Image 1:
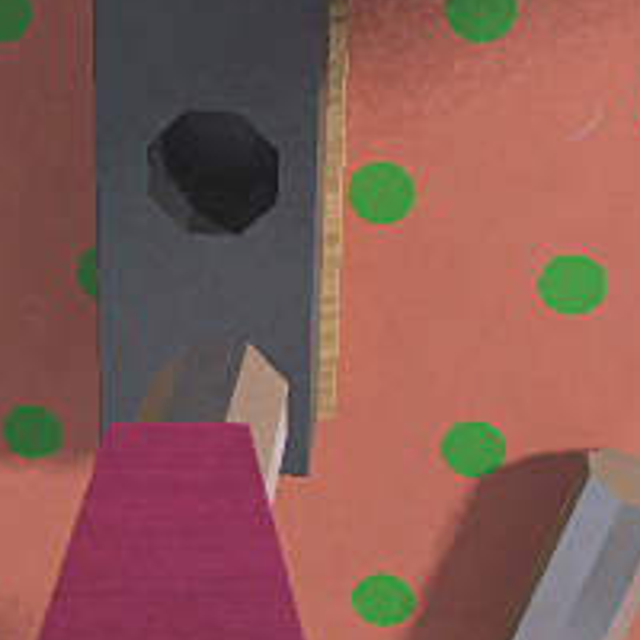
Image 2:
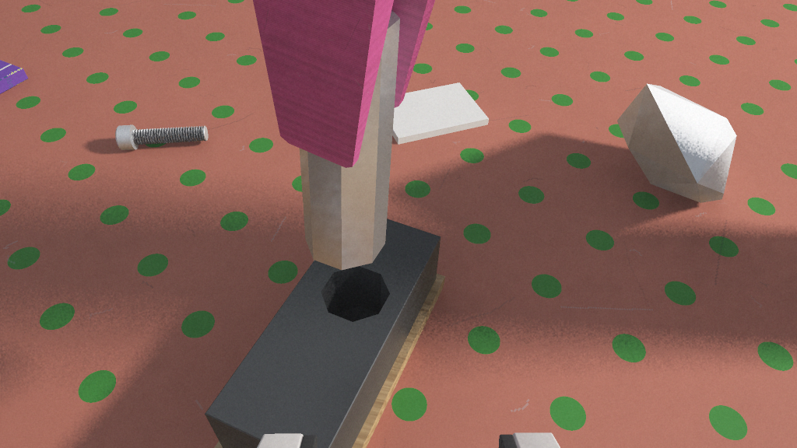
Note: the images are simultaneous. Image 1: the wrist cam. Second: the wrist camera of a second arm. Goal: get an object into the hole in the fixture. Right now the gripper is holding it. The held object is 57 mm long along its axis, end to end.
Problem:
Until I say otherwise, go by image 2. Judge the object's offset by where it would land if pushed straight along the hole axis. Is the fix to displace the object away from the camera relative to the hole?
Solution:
Yes

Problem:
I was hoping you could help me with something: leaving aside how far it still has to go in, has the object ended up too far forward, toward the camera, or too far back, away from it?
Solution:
forward

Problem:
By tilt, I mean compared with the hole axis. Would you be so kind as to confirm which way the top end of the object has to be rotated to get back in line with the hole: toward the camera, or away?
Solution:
Toward

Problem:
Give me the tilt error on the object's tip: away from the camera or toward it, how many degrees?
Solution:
Toward the camera, 5°

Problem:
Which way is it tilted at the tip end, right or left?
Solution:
left

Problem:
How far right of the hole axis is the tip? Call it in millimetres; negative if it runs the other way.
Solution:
-2

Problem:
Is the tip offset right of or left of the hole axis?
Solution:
left

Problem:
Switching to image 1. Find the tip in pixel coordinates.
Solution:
(219, 404)

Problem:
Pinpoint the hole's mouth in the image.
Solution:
(212, 174)

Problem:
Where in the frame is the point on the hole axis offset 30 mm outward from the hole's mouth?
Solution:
(185, 246)

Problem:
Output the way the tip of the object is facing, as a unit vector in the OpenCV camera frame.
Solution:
[0.14, -0.20, 0.97]

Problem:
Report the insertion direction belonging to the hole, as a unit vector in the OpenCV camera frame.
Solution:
[0.14, -0.30, 0.94]

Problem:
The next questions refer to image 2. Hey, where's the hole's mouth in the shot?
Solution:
(355, 292)

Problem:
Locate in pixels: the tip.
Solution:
(345, 241)

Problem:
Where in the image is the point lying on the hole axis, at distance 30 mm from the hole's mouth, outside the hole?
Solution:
(351, 232)

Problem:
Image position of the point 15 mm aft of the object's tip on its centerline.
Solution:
(345, 194)

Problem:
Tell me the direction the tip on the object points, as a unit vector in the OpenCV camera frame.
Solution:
[-0.06, 0.75, 0.66]

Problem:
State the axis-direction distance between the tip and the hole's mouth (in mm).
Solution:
46

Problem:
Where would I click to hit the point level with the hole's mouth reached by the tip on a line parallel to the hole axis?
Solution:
(352, 339)

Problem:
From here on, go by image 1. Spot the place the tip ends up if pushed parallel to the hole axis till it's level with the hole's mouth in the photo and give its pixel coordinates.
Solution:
(255, 268)
